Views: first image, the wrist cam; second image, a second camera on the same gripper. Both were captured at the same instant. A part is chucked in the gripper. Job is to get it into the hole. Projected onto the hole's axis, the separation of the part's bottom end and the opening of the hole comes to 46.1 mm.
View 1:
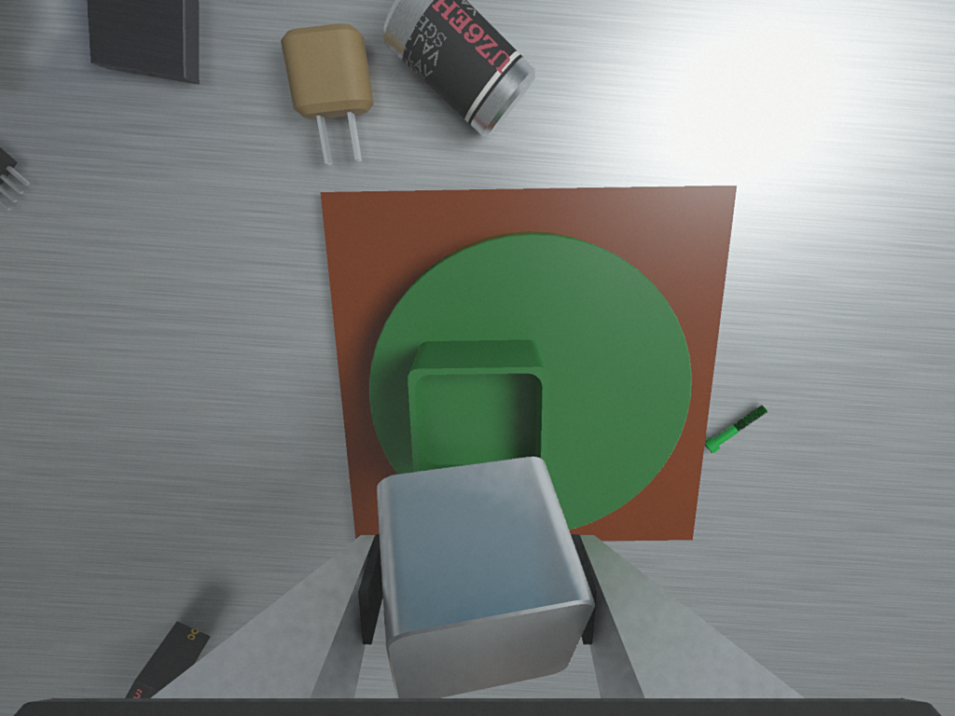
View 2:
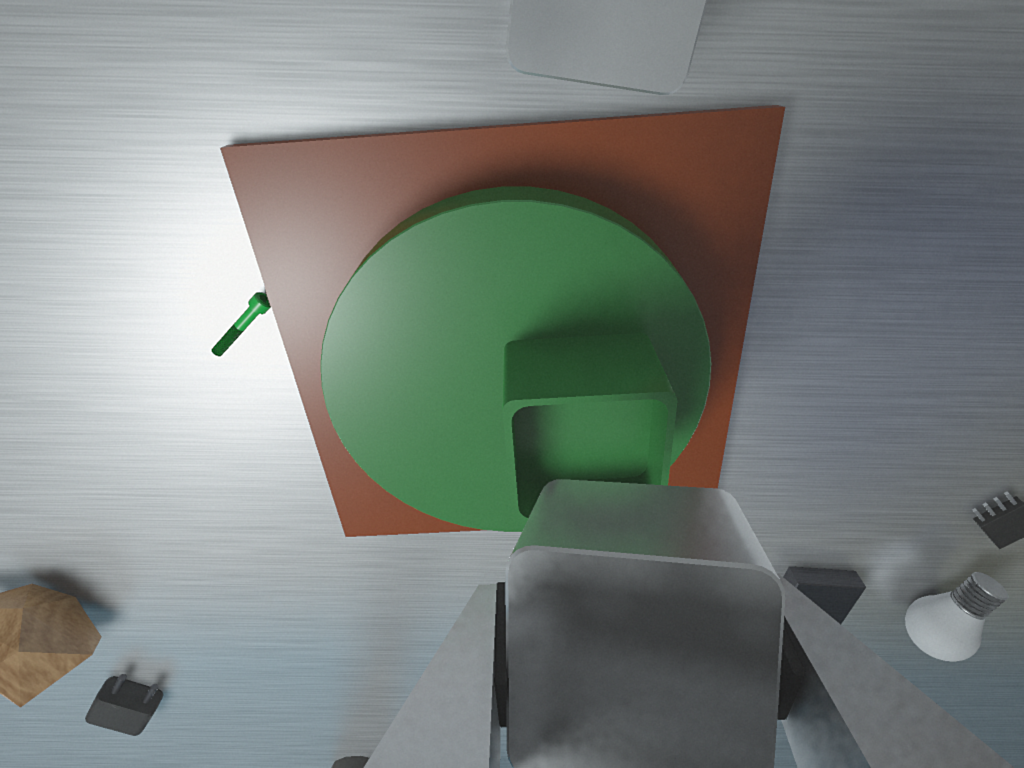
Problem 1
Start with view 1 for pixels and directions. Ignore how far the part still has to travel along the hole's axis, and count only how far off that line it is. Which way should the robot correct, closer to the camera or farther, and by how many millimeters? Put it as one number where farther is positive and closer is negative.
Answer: -4 mm
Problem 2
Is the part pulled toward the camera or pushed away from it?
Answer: pushed
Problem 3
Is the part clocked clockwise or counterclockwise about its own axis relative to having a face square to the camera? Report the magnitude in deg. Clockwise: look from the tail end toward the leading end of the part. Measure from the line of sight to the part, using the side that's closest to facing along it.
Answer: clockwise, 7°
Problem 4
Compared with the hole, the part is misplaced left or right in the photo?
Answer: Left
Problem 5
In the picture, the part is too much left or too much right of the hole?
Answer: Too much left
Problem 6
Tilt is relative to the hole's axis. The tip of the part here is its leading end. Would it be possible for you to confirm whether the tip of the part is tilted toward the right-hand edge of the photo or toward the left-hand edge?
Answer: It is tilted toward the left-hand edge.
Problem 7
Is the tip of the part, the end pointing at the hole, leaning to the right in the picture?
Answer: No
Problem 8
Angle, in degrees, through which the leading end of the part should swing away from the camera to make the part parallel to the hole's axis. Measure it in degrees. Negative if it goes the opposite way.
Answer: 25
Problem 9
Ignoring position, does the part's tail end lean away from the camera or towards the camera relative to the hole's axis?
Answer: away
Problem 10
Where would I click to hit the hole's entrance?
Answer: (479, 432)
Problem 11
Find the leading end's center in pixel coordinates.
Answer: (461, 511)
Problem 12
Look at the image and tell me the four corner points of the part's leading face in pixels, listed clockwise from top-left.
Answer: (377, 476), (544, 454), (527, 539), (390, 561)
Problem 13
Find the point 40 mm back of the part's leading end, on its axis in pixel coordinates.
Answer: (489, 657)
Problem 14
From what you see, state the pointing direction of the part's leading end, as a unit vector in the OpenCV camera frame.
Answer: [-0.19, -0.66, 0.73]
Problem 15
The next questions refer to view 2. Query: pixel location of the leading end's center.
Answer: (634, 574)
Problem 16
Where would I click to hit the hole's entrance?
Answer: (588, 463)
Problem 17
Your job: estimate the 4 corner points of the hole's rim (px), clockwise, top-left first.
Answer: (510, 407), (669, 398), (657, 513), (519, 520)
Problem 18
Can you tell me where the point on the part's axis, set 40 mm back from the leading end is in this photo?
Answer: (635, 682)
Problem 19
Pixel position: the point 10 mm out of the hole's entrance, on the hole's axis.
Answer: (592, 485)
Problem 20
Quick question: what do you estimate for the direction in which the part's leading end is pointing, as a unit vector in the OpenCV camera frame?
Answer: [0.21, -0.13, 0.97]
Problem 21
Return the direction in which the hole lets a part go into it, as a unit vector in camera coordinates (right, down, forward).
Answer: [0.00, -0.53, 0.85]
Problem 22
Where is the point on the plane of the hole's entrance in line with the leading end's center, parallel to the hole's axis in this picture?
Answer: (606, 454)
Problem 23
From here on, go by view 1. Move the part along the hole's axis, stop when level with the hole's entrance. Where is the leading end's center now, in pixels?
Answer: (465, 441)
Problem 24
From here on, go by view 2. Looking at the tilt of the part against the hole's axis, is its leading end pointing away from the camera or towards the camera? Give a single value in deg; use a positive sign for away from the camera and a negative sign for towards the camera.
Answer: 26
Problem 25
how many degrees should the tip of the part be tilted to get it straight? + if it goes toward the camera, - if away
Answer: +26°
